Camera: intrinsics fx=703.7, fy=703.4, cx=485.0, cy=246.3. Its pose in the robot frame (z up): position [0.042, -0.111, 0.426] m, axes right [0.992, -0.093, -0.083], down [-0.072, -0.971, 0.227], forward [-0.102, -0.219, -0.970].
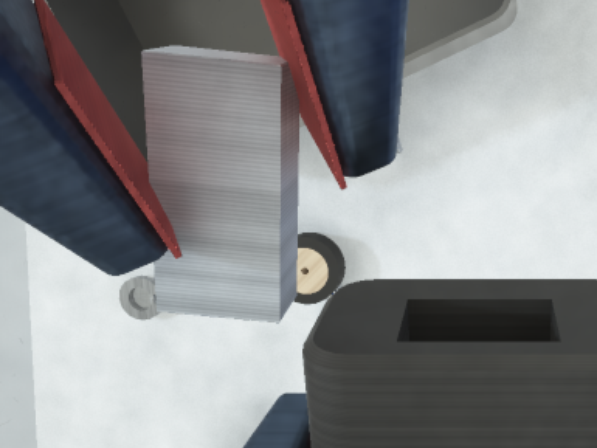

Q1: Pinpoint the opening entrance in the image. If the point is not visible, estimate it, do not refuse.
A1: (479, 318)

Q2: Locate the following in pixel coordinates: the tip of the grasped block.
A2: (229, 304)

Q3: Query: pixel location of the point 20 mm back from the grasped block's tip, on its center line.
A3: (226, 157)

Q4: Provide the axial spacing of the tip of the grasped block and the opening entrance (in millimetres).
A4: 1

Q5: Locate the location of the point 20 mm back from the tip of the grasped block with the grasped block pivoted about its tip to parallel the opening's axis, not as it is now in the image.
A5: (210, 156)

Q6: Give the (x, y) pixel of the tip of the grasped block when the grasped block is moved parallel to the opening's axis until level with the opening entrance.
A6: (230, 310)

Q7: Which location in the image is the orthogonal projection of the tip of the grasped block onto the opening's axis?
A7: (479, 312)

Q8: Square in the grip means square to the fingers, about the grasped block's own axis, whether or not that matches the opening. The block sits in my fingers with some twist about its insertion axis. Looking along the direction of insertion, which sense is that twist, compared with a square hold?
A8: Clockwise

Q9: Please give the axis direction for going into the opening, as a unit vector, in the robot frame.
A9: [-0.10, -0.99, -0.10]

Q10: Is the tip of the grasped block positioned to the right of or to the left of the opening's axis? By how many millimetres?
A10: 32 mm left

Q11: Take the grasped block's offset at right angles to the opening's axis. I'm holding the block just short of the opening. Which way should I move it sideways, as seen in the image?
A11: Right.

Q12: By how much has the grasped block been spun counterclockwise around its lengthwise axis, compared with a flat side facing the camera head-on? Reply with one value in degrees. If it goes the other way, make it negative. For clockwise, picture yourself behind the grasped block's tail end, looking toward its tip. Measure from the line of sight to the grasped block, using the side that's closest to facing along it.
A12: -19

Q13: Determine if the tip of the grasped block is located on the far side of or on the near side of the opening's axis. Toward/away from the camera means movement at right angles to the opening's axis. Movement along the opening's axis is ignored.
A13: Far side

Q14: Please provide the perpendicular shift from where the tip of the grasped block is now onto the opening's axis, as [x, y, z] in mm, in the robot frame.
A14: [33.2, -3.4, -0.2]

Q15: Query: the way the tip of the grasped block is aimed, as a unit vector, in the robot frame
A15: [-0.20, -0.97, -0.10]

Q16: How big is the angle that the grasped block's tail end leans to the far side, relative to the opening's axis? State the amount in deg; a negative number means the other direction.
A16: -2

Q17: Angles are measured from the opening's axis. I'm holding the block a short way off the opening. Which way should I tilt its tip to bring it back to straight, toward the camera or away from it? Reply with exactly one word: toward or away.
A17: toward

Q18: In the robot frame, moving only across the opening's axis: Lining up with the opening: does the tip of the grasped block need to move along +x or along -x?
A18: +x

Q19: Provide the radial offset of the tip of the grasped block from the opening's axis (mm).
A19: 33
